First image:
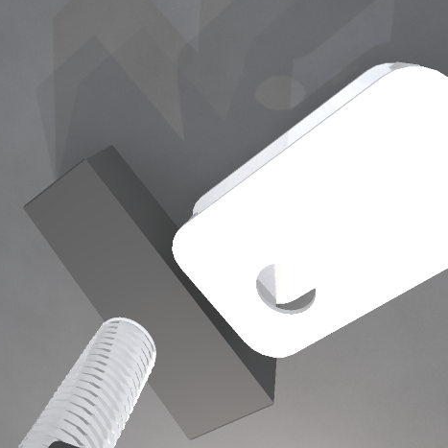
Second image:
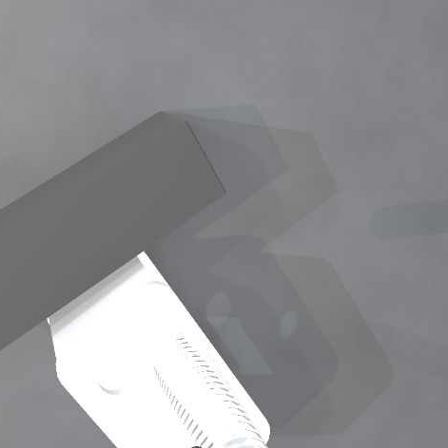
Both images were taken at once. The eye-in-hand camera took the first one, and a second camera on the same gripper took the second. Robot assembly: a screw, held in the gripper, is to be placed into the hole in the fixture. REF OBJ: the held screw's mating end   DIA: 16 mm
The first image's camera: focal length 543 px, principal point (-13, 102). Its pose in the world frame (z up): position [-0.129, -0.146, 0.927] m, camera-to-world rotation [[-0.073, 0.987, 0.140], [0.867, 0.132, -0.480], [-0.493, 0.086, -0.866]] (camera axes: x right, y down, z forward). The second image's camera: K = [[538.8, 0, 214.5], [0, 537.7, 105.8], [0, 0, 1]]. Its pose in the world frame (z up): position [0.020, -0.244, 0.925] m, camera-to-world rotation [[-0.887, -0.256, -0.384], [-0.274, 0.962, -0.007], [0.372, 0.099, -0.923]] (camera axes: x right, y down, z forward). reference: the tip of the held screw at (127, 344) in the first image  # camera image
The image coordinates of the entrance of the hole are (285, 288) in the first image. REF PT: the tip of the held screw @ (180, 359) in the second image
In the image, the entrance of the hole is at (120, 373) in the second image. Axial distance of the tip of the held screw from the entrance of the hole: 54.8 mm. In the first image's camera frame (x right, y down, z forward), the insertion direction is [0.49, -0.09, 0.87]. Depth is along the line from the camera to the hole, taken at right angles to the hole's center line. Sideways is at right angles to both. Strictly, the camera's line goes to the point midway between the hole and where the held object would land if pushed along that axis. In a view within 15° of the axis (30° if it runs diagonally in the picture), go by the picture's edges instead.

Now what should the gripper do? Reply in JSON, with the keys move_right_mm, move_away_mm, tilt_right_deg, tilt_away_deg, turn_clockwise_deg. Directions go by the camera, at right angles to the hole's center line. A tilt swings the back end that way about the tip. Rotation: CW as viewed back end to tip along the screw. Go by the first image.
{"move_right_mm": 34.6, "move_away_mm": -9.4, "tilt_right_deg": 1, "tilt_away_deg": -5, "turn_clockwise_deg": 0}
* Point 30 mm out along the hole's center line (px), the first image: (283, 330)
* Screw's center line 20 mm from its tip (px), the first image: (100, 389)
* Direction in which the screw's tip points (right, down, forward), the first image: [0.53, -0.17, 0.83]
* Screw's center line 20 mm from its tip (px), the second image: (200, 399)
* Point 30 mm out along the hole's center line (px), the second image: (139, 424)
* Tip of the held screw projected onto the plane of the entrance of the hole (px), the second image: (134, 281)
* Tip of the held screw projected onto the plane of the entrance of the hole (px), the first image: (169, 270)
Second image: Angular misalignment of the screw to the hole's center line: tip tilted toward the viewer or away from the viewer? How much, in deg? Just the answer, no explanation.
Away, 5 degrees
